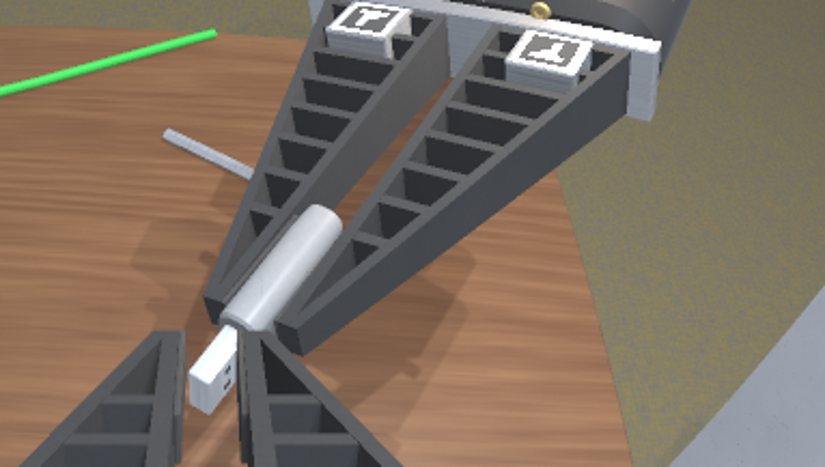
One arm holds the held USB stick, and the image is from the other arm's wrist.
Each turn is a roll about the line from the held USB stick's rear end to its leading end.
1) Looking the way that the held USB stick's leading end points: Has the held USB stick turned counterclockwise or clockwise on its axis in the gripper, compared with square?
counterclockwise
